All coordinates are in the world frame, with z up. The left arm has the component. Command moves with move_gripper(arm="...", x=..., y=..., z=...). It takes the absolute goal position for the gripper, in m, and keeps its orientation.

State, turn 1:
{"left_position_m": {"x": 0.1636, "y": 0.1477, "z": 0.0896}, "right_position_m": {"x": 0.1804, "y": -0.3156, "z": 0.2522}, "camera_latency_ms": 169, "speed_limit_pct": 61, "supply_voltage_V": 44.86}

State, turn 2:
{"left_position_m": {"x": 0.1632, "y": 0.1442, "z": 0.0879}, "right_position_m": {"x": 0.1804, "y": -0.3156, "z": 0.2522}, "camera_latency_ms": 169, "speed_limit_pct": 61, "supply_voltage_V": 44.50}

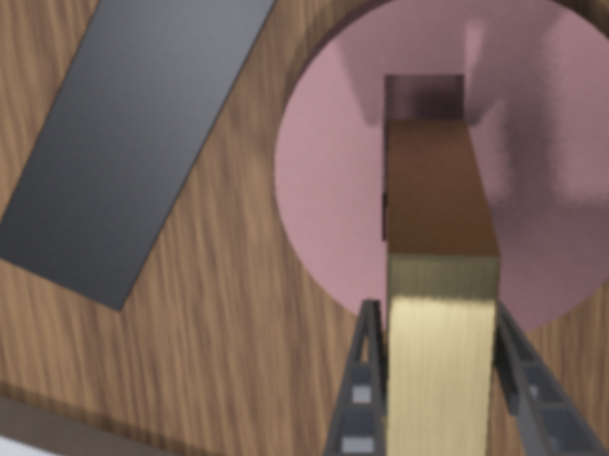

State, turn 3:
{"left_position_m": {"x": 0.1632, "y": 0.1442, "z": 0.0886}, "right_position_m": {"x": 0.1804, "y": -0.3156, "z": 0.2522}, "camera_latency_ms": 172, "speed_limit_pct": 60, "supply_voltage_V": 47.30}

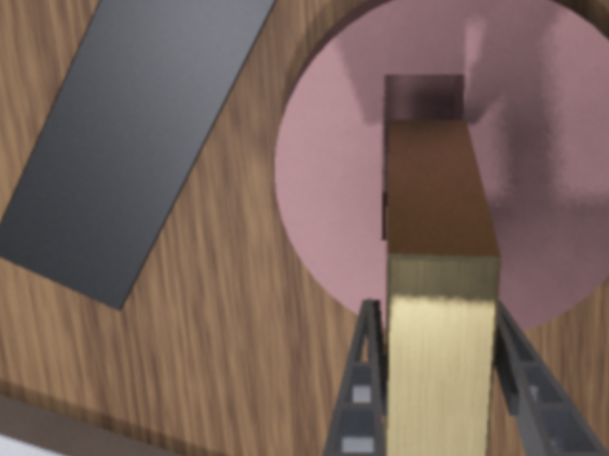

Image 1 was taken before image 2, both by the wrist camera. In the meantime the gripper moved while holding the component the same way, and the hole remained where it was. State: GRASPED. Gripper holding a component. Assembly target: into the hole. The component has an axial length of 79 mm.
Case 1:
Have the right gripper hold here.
move_gripper(arm="right", x=0.1804, y=-0.3156, z=0.2522)
